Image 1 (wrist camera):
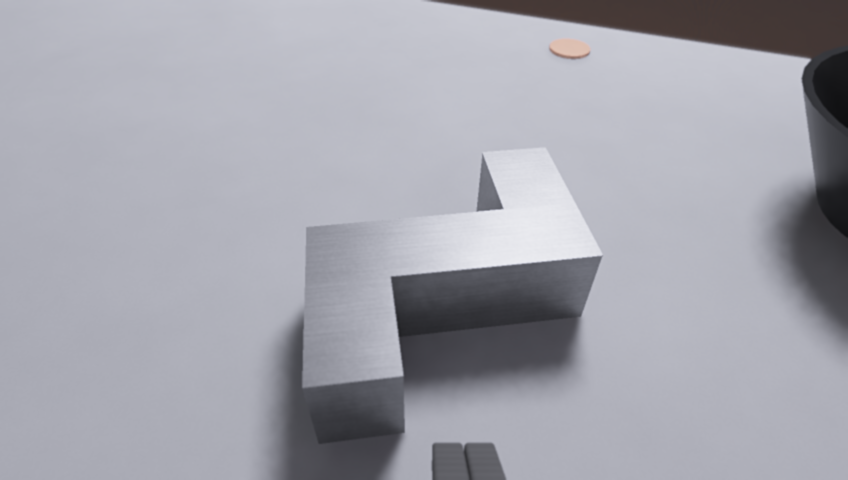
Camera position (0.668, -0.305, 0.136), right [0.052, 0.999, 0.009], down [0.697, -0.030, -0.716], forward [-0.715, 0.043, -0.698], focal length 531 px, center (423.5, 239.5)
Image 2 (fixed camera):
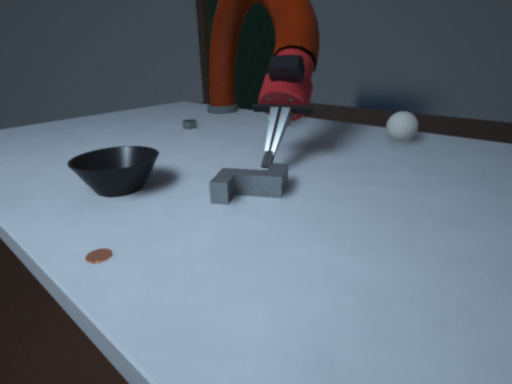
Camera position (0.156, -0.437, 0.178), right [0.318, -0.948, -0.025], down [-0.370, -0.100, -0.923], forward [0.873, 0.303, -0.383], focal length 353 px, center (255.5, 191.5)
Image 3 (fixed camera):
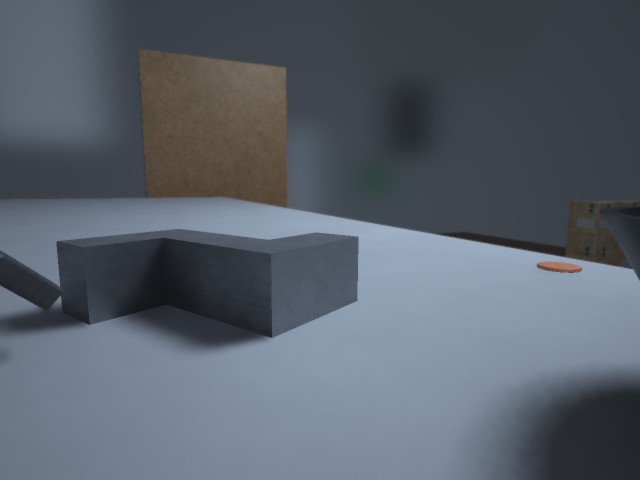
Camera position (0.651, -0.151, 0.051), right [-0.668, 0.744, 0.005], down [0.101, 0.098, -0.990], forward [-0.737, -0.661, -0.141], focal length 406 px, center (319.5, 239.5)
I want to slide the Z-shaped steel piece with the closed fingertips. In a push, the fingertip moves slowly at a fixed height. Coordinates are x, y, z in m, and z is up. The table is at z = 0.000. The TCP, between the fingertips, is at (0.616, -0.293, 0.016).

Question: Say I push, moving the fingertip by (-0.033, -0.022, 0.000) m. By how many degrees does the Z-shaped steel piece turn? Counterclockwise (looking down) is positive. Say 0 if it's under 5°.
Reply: -19
